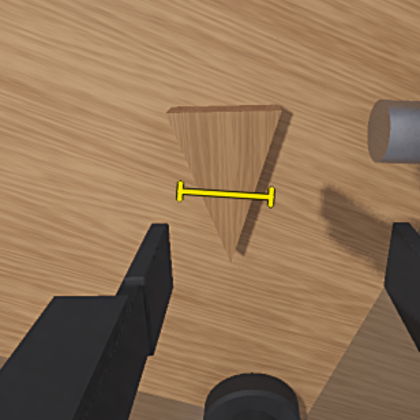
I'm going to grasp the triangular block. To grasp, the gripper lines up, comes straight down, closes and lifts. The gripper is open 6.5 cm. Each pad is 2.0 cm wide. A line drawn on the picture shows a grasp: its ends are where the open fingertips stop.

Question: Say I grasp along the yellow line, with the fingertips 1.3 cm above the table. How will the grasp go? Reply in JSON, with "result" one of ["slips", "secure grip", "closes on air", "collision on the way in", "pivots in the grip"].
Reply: {"result": "secure grip"}
